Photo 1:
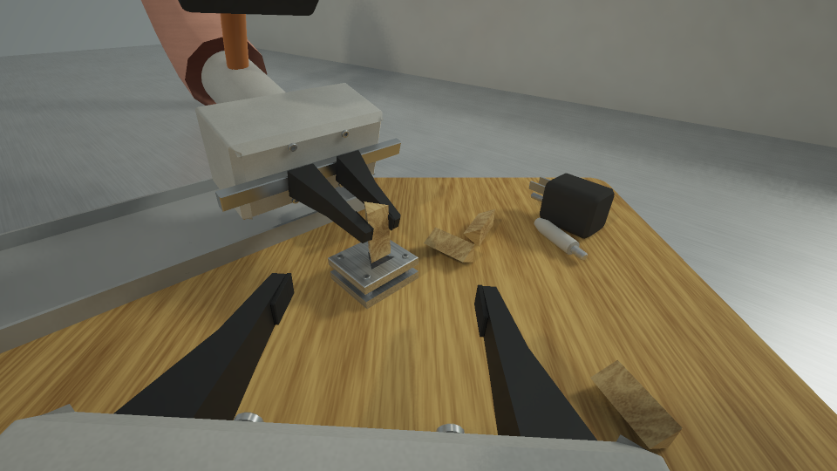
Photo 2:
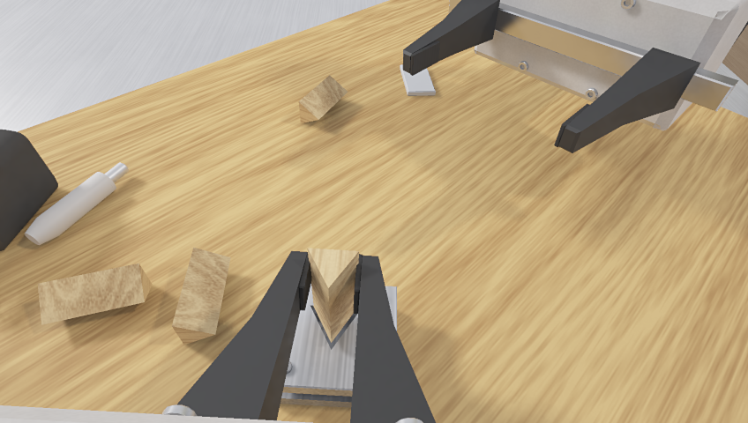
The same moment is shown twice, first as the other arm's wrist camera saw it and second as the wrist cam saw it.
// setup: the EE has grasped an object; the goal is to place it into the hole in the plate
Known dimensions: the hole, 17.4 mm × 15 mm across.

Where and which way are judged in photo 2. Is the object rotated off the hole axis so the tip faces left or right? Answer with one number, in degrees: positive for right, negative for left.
0
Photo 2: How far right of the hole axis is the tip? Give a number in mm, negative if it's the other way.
-0.2
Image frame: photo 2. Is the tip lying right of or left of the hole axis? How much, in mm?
left, 0.2 mm
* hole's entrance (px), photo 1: [378, 259]
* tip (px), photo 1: [377, 255]
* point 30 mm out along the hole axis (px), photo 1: [374, 214]
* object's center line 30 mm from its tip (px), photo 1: [373, 209]
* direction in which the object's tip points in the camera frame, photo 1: [0.00, 0.83, 0.56]
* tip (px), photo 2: [333, 318]
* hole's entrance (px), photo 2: [334, 320]
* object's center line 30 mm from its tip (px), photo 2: [331, 265]
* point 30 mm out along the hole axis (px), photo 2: [332, 268]
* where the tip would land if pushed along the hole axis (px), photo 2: [334, 322]
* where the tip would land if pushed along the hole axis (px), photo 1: [377, 258]
